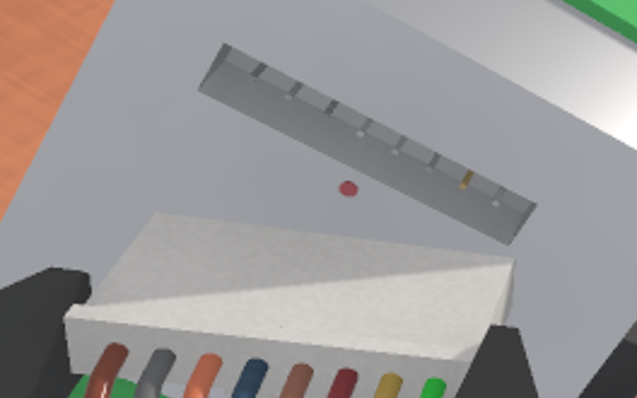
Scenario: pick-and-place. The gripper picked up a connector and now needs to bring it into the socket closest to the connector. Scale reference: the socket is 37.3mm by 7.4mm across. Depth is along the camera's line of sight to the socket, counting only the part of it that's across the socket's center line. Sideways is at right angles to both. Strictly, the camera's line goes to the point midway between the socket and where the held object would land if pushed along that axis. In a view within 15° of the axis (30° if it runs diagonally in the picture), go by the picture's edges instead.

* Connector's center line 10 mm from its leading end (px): (310, 314)
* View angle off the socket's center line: 36°
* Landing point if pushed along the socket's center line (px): (378, 199)
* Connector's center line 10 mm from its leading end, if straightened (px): (308, 312)

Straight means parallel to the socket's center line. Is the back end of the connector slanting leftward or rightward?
It slants rightward.

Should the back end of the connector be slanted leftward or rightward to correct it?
It should be slanted leftward.

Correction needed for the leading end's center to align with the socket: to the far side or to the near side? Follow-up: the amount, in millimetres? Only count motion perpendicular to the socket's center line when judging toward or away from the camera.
6 mm to the near side

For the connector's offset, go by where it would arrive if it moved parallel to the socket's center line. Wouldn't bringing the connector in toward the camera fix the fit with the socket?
Yes

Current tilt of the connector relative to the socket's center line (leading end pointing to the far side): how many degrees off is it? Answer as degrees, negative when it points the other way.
-1

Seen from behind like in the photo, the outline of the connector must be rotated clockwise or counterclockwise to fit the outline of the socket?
clockwise
